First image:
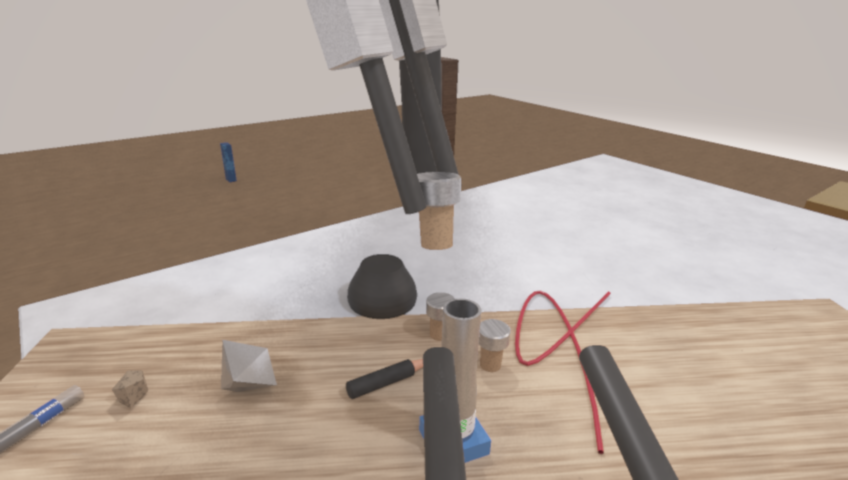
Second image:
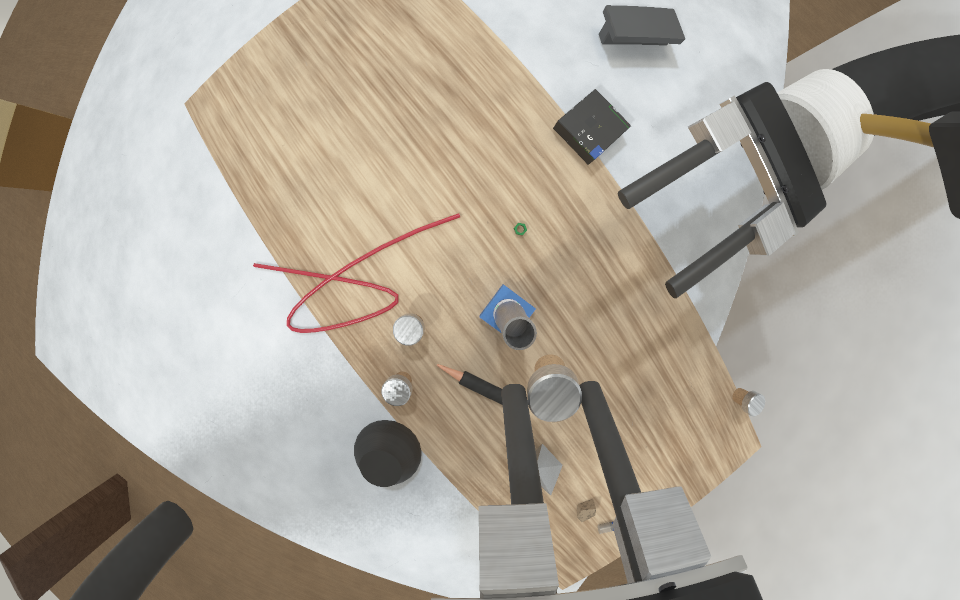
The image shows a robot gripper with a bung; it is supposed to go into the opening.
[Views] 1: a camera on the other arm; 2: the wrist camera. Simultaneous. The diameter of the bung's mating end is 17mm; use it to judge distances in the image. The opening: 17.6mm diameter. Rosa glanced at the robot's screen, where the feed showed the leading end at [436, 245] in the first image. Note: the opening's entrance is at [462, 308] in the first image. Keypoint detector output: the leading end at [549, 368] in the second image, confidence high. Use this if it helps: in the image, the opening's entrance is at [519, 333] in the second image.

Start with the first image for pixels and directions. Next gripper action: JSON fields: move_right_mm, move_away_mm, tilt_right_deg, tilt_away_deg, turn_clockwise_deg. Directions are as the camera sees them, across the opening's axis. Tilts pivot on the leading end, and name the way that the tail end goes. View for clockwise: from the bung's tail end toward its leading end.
{"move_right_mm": 14.6, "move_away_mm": 5.1, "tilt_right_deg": 3, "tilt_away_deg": -9, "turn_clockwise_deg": 0}
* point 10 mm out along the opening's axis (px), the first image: [463, 292]
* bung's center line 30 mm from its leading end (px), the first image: [435, 185]
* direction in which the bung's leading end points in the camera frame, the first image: [0.03, 0.96, 0.29]
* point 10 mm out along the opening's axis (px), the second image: [521, 336]
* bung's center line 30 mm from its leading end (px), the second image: [554, 395]
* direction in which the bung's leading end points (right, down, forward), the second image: [0.10, -0.23, 0.97]
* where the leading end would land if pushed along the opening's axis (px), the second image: [537, 350]
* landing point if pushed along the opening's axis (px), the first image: [434, 312]
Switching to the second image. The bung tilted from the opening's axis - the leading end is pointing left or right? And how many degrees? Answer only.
right, 6 degrees
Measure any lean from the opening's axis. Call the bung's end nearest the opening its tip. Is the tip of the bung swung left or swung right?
It's swung right.
